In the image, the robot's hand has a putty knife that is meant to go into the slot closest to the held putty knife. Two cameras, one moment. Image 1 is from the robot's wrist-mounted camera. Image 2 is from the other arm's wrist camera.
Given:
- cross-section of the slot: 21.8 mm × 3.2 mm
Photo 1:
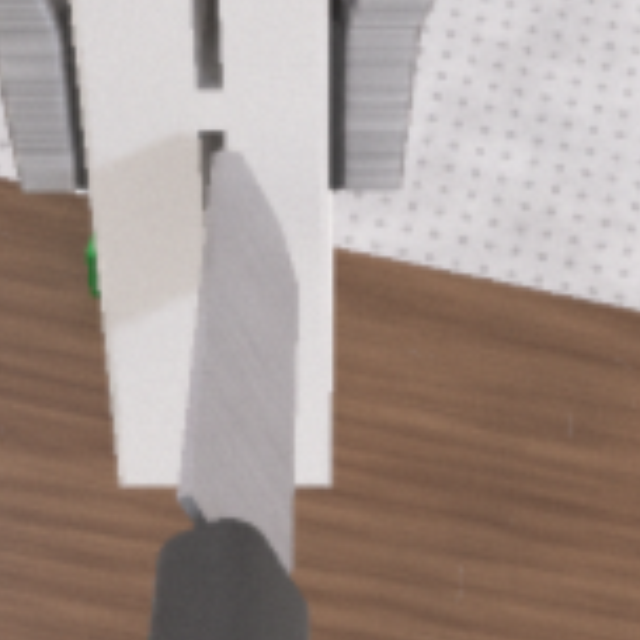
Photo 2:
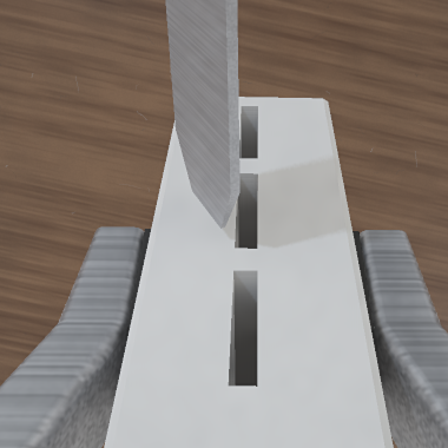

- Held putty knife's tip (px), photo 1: [259, 190]
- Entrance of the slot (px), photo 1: [216, 211]
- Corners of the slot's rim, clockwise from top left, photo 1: [198, 130], [225, 130], [232, 288], [207, 288]
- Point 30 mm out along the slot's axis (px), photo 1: [203, 348]
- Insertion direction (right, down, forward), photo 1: [0.00, -0.69, 0.72]
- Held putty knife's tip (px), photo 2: [208, 208]
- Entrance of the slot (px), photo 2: [247, 208]
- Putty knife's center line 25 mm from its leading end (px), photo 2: [199, 31]
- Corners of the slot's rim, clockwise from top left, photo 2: [238, 173], [257, 173], [257, 248], [234, 248]
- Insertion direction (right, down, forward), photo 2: [-0.03, 0.77, 0.63]
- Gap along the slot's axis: 2 mm
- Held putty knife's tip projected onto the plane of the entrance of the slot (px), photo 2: [208, 222]
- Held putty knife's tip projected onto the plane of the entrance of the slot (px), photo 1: [259, 180]
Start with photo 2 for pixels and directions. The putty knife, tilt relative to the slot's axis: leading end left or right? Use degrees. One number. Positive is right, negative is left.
0
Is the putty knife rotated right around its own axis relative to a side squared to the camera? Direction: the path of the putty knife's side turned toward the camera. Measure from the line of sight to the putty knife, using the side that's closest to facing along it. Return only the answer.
Yes
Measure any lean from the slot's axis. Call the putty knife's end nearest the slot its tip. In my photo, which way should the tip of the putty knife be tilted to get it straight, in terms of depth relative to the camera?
Toward the camera
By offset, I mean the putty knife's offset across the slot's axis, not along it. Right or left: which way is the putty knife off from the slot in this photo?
It's off to the left.
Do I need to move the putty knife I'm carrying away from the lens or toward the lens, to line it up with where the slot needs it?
I need to move it away from the lens.
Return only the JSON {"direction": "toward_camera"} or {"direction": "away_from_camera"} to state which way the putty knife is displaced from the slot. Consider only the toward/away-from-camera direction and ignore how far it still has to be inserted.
{"direction": "toward_camera"}
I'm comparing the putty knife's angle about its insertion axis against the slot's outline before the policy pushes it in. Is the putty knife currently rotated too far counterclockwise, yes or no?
Yes.
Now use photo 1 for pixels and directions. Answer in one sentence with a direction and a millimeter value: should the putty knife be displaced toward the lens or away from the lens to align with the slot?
It should be displaced 5 mm away from the lens.
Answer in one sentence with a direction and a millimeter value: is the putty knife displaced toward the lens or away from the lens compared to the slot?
It is displaced 5 mm toward the lens.
